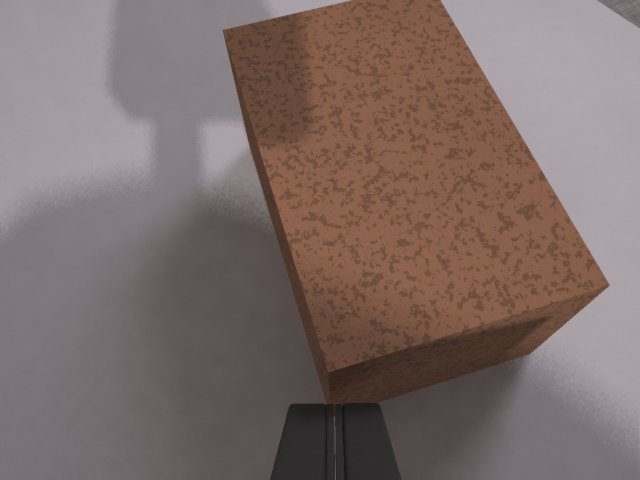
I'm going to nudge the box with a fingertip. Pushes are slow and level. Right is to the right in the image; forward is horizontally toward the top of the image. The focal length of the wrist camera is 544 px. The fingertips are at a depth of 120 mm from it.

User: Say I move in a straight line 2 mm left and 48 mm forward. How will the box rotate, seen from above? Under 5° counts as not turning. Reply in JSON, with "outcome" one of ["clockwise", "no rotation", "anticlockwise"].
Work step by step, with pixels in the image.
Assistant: The push goes from (334, 422) to (323, 230).
In the image, it goes mostly up.
The center of mass is at (380, 196). Projected to the push's height, it's at (384, 174).
The push's line passes left of the center of mass.
Pushing up, left of the center of mass, turns it clockwise.
Answer: {"outcome": "clockwise"}

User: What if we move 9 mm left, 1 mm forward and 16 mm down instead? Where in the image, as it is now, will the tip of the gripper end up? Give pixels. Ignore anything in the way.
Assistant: (297, 428)

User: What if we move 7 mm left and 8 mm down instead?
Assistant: (305, 428)

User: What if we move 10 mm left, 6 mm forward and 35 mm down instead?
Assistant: (298, 419)
